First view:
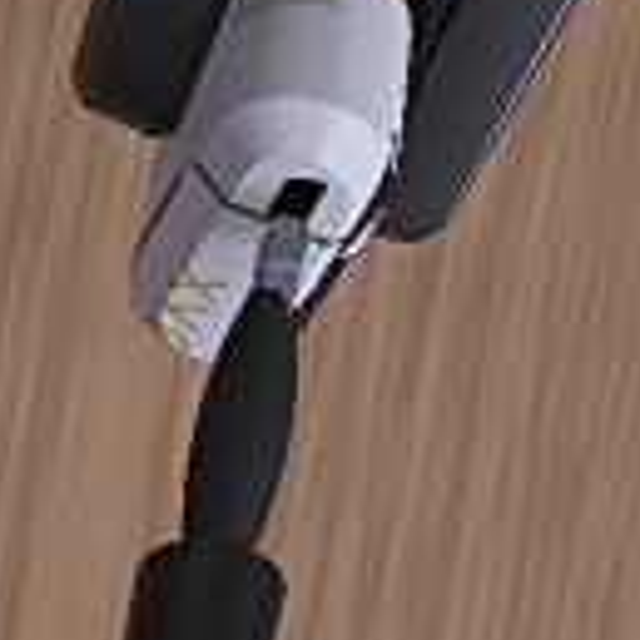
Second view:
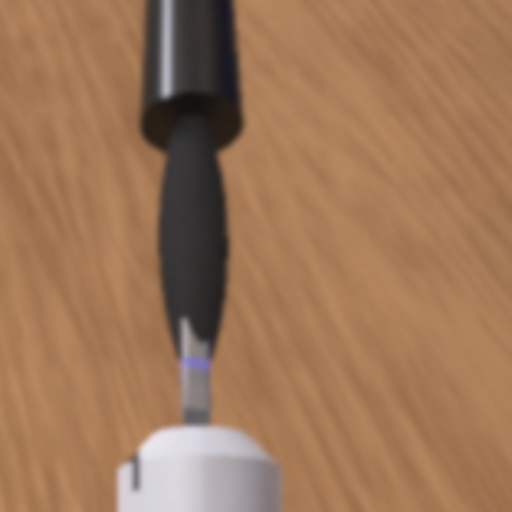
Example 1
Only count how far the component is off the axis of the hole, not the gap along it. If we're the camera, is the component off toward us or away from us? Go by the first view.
away from us

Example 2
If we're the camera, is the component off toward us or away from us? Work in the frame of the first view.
away from us

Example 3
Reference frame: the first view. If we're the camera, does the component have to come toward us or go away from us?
toward us

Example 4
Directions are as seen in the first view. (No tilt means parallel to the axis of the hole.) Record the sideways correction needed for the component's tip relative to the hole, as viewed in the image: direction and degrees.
Left, 3°

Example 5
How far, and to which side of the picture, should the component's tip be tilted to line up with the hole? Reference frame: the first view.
3° to the left

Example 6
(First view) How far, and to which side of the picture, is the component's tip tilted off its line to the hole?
3° to the right

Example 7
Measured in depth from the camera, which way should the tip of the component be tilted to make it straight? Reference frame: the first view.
Away from the camera

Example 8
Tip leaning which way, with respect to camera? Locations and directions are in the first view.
Toward the camera.
